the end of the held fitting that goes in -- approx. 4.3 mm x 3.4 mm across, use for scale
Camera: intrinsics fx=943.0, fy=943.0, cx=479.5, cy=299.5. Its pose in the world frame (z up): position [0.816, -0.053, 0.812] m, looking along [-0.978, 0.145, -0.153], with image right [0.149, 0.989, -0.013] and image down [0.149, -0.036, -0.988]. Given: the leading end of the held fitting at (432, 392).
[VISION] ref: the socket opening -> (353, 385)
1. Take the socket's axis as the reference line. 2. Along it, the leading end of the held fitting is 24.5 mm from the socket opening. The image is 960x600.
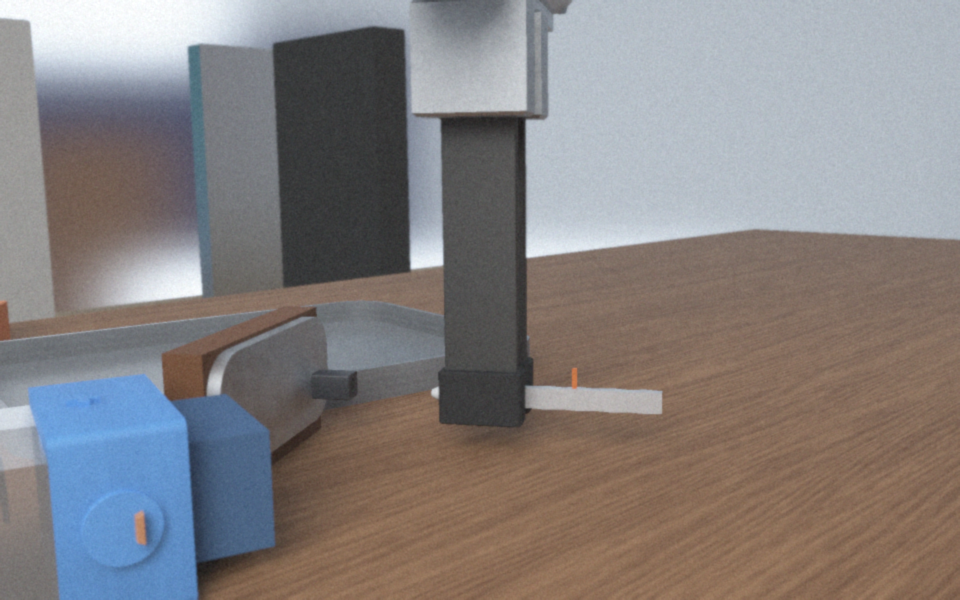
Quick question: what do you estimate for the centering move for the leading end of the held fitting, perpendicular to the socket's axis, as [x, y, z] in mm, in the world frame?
[1.5, -0.6, 1.7]

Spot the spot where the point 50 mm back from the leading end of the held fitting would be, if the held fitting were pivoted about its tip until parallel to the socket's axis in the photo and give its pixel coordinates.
(598, 399)

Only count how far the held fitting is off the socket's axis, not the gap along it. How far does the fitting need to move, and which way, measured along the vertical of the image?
1.3 mm toward the top

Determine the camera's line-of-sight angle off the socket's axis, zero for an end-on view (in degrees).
70.4 degrees

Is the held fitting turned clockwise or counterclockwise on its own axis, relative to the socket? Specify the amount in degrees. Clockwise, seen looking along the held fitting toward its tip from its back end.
Hard to tell from this view: probably between 12.0 degrees clockwise and 21.0 degrees counterclockwise. I'd look again from closer, or from another side.

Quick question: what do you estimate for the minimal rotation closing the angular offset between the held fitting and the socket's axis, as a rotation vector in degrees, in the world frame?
[0, 0, 0]

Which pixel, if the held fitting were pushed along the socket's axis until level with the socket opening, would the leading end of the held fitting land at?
(355, 389)

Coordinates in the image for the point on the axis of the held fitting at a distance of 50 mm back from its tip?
(598, 399)

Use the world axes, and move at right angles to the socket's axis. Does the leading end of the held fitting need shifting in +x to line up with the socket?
Yes

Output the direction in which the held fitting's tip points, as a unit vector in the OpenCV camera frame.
[-0.98, -0.02, 0.21]
